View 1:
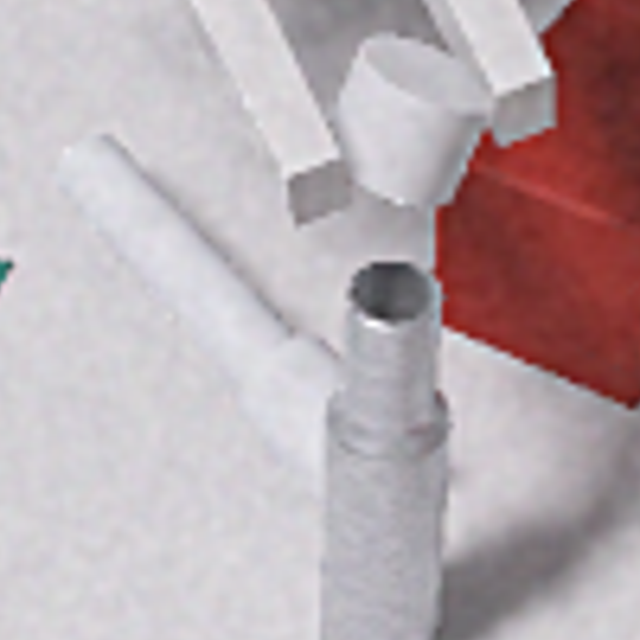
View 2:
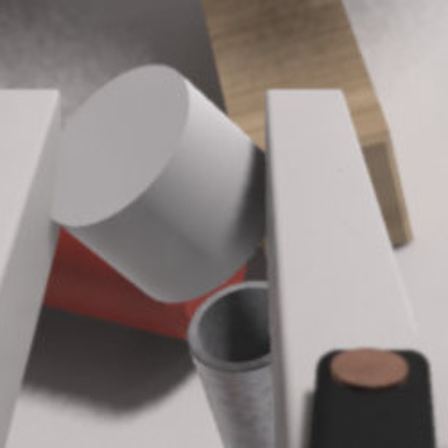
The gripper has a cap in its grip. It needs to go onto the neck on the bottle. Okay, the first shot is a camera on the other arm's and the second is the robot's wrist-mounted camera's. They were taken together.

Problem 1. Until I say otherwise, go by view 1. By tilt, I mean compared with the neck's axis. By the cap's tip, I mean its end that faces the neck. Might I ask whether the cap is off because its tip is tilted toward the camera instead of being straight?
Yes
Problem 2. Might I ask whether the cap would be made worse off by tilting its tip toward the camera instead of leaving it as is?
Yes
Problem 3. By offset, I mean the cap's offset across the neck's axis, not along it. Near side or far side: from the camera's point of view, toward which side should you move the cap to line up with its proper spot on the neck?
Near side
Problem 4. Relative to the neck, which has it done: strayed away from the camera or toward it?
away
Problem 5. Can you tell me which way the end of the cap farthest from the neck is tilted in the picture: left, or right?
Right
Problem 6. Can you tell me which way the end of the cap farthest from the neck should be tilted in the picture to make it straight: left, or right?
Left
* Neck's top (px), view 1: x=393, y=293
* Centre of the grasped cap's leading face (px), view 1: x=386, y=169
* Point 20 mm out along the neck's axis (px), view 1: x=398, y=174
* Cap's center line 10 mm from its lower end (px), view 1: x=417, y=100
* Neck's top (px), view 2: x=245, y=324
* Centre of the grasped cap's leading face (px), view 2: x=206, y=223
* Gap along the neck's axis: 17.9 mm
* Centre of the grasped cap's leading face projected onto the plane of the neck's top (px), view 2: x=247, y=350
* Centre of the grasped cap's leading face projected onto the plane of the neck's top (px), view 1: x=382, y=274
